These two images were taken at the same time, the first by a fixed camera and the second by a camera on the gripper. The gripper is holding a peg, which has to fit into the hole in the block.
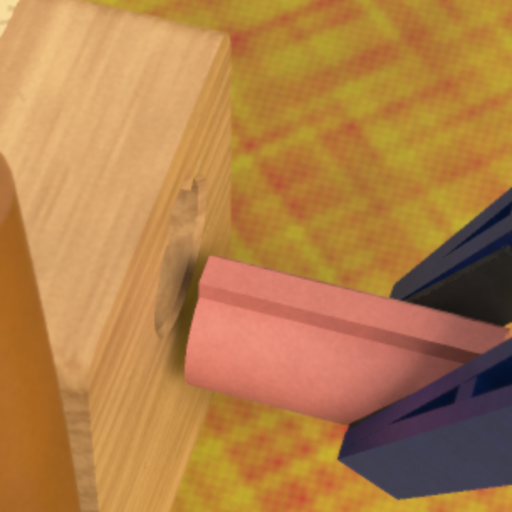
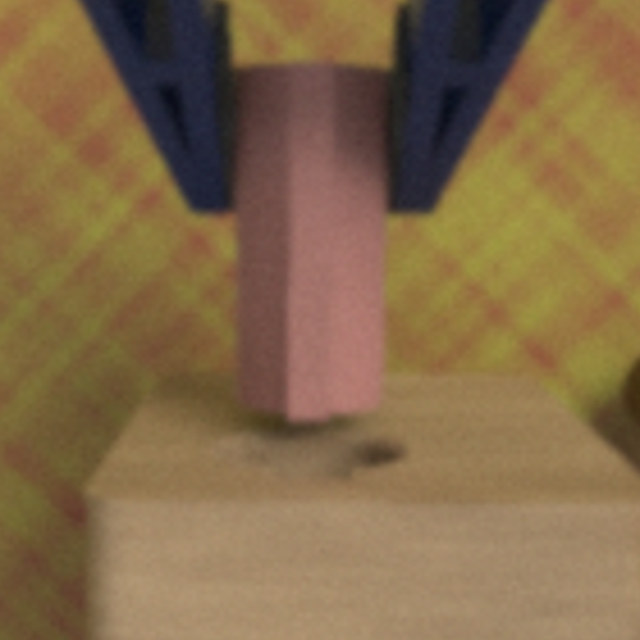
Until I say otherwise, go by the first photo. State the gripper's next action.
Shift the peg 7.8 mm up in the image and 11.6 mm closer to the camera. Then push it straight in.
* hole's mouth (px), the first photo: (181, 256)
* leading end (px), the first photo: (205, 320)
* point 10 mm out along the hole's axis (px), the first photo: (252, 273)
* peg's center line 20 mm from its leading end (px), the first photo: (343, 355)
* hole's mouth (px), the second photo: (308, 449)
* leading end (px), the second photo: (308, 400)
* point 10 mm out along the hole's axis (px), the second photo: (309, 364)
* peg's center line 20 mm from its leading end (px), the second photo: (310, 242)
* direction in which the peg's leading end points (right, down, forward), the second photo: [-0.01, 0.99, 0.13]
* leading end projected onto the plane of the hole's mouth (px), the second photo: (308, 425)
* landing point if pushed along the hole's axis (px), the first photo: (182, 314)
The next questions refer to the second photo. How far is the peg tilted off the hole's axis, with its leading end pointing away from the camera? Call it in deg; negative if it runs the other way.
0
